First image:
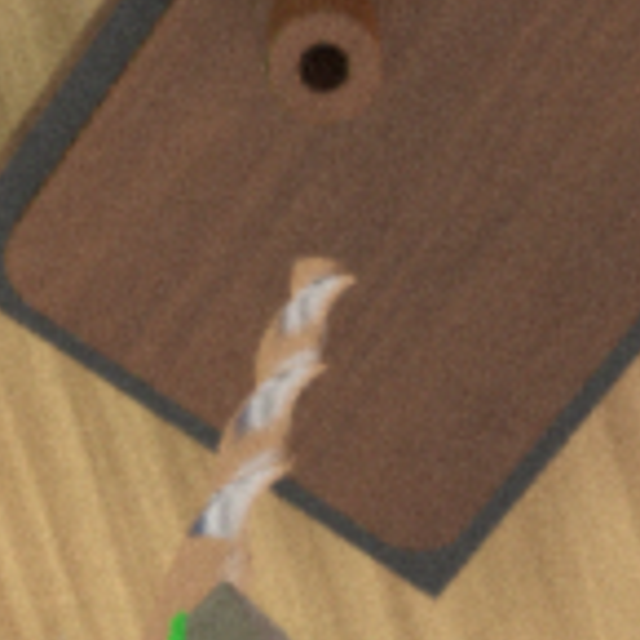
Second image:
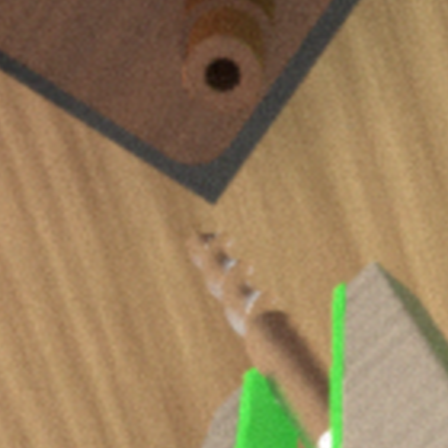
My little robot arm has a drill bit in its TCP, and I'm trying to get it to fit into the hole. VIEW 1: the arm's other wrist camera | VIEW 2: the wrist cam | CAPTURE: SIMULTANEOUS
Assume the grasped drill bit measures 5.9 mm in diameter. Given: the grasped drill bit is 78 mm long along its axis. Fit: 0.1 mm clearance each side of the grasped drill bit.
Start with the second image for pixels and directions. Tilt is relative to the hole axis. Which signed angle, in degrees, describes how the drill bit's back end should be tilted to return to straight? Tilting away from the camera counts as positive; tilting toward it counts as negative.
+11°
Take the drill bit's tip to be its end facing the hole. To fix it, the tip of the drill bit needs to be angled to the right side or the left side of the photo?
It needs to be angled to the right side.
